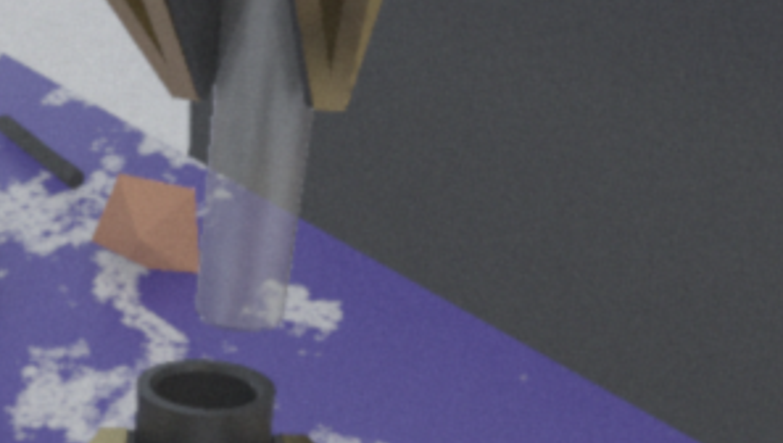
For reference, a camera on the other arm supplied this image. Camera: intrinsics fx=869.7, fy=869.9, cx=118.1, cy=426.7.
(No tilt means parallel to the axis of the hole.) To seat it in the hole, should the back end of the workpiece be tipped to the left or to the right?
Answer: left
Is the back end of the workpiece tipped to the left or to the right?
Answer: right
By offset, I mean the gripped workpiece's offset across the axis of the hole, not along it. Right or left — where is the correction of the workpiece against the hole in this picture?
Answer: Left
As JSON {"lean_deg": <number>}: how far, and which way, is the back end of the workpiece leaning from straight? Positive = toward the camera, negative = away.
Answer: {"lean_deg": 3}
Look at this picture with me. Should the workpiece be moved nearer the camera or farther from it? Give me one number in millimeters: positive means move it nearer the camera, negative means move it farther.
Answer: +11.2 mm
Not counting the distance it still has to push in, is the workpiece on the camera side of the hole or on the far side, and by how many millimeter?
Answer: On the far side, 11.2 mm.
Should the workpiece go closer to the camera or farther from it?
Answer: Closer
